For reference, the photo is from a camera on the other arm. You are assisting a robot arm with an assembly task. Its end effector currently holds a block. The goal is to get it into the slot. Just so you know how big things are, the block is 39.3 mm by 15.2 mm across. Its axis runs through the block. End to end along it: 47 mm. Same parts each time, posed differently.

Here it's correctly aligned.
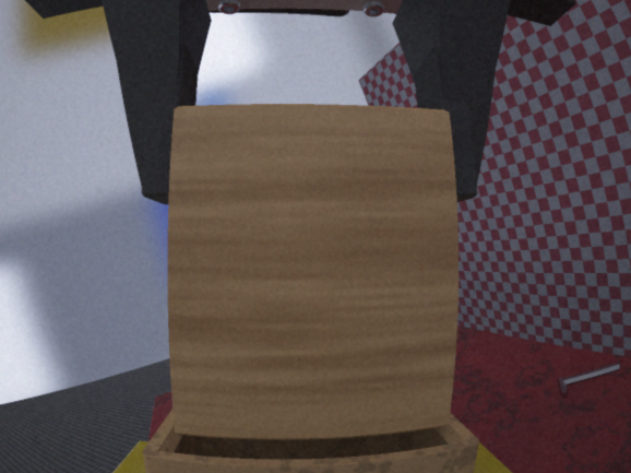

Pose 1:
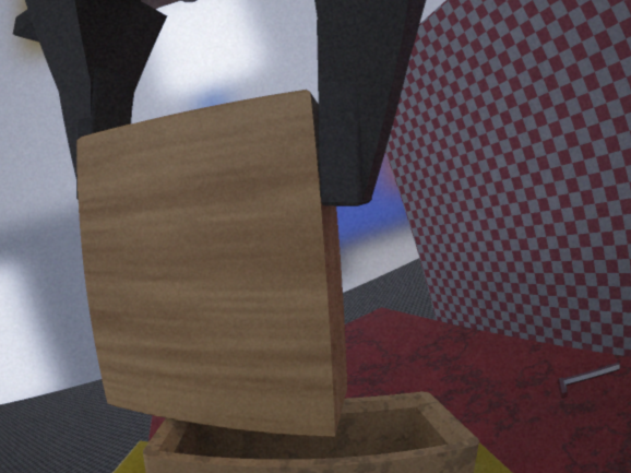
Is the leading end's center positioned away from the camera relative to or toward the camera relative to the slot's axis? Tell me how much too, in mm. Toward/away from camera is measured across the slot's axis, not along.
Away, 5.1 mm
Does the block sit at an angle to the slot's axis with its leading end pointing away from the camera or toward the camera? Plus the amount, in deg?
Away, 5°
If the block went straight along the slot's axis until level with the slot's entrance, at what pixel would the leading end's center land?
[225, 414]
